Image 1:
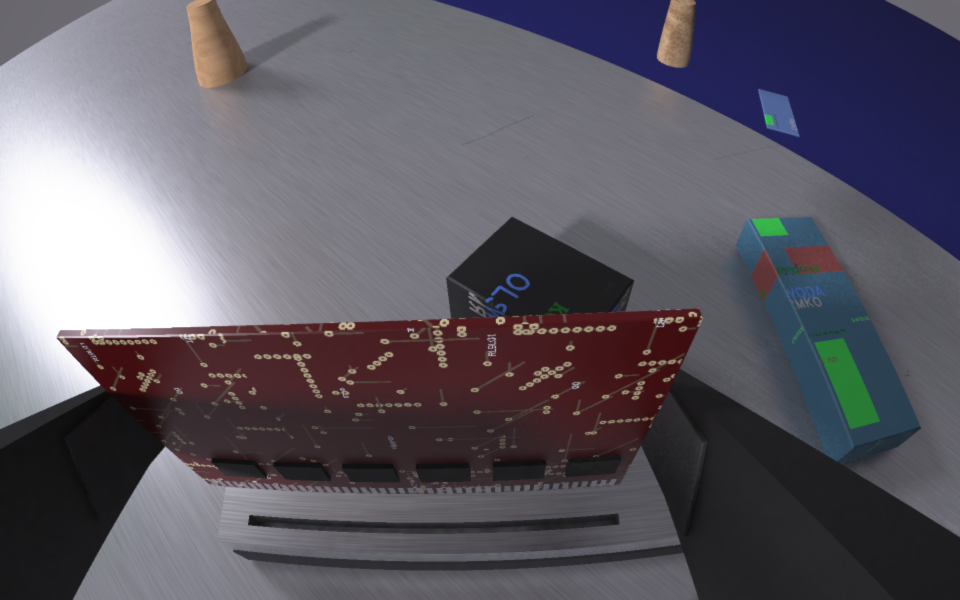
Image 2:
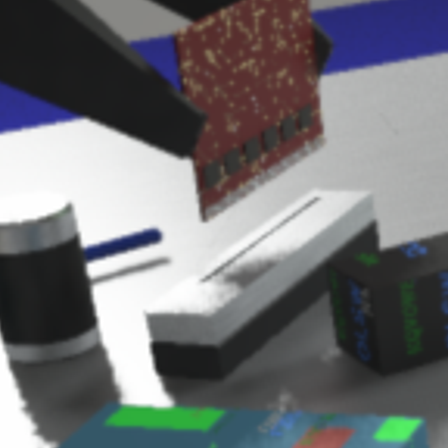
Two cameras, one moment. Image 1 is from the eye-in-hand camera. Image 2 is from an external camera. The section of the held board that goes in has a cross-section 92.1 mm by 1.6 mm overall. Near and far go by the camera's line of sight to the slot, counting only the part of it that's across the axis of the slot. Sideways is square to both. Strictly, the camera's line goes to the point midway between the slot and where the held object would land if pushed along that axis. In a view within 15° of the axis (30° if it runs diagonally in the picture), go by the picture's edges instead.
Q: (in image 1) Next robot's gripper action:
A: Shift the held board 0.9 mm right and 4.5 mm closer to the camera. Then push it straight in.
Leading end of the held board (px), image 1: [403, 490]
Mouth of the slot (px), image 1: [426, 528]
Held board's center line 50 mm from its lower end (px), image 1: [344, 364]
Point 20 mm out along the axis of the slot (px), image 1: [415, 505]
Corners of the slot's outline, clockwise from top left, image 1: [253, 515], [614, 513], [615, 524], [251, 525]
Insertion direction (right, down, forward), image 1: [0.03, 0.62, 0.79]
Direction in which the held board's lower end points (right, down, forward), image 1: [0.04, 0.64, 0.77]
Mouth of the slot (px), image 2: [262, 237]
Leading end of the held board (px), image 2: [267, 181]
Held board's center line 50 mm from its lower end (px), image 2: [247, 29]
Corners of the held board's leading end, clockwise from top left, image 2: [204, 220], [318, 146], [322, 146], [209, 221]
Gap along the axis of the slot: 18.9 mm
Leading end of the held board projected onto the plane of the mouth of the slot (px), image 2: [275, 235]
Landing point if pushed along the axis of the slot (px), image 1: [415, 514]
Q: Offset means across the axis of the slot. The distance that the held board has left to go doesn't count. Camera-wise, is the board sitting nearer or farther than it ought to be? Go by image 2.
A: farther
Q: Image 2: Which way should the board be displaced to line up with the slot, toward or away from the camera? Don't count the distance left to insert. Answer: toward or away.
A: toward
